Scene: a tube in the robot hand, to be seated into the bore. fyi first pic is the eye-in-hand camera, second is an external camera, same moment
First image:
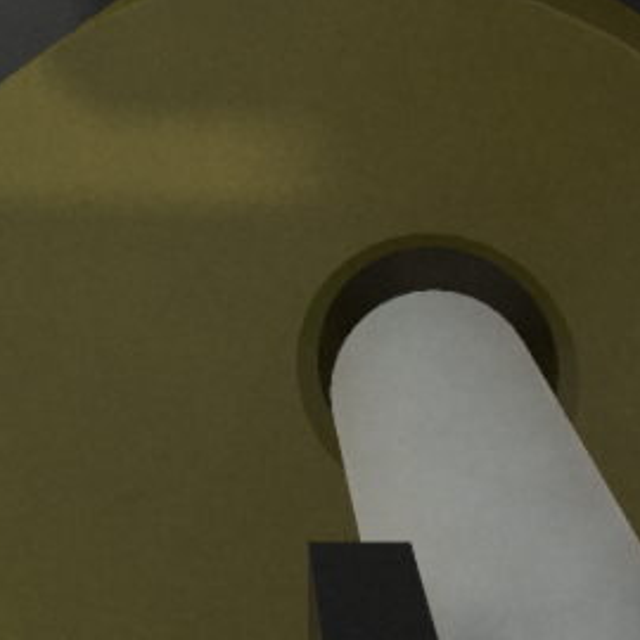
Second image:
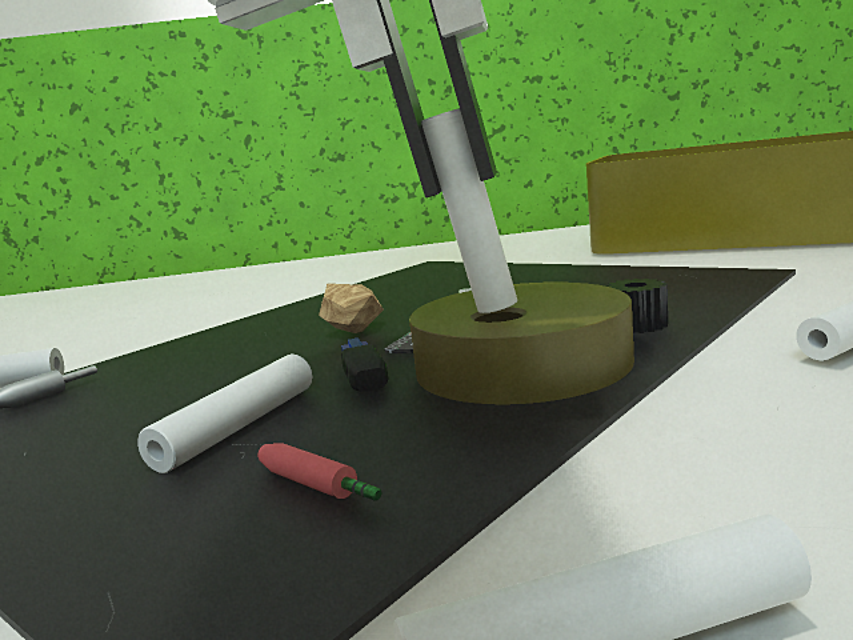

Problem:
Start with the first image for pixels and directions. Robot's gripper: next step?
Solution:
Swing the tube's back end 10 degrees left and 3 degrees to the far side, pivoting on its tip. Then slide it straight in.
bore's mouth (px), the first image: (435, 372)
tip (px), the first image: (433, 393)
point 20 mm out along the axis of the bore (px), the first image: (423, 479)
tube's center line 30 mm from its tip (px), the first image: (501, 568)
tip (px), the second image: (497, 305)
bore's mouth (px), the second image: (498, 314)
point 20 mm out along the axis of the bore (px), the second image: (493, 265)
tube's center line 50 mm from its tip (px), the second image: (461, 182)
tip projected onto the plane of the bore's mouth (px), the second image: (498, 314)
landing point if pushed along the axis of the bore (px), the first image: (435, 375)
